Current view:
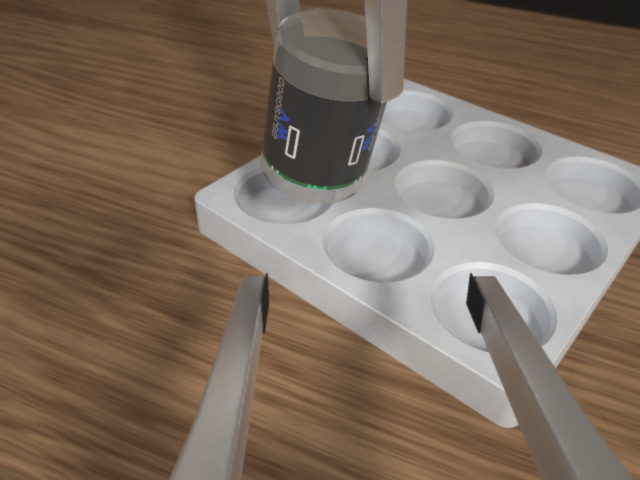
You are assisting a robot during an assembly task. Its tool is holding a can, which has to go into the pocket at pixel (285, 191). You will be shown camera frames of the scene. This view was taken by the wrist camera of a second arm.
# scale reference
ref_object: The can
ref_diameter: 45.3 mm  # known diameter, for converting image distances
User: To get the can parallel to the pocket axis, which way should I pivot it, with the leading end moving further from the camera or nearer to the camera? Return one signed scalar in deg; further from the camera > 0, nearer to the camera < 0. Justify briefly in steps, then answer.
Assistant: If it were straight, the can would be seen about 56° from end-on
It's seen about 51° from end-on
Its upper end leans 56 - 51 = 5° nearer to the camera, so its leading end points further from the camera
=> -5
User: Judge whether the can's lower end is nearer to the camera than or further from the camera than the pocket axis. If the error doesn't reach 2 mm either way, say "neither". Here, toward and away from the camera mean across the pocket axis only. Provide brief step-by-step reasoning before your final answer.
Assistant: Leading end at (312, 171), pocket at (285, 191)
Gap along the axis ≈ 29.8 mm
Pushed straight in, it lands at (311, 224)
Its miss has a component of 32.1 px nearer to the camera
Scale that way ≈ 1.28 px/mm
Offset = 32.1 / 1.28 = 25.1 mm
=> Nearer
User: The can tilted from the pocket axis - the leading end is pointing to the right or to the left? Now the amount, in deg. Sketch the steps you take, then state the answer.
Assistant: Leading end at (312, 171)
50 mm back along its center line: (333, 67)
If it were straight, that would be at (315, 61)
The difference has a component of 17.9 px to the right
At about 2.66 px/mm, that's 17.9 / 2.66 = 6.7 mm
Its upper end leans asin(6.7 / 50) = 8° that way, so its leading end points to the left
=> Left, 8°
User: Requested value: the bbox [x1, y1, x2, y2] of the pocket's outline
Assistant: [238, 165, 331, 221]
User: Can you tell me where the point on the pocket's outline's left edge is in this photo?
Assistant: (238, 191)
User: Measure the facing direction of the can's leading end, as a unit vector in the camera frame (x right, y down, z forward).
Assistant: [-0.17, 0.69, 0.71]
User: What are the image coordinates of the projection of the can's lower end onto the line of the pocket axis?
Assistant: (284, 140)
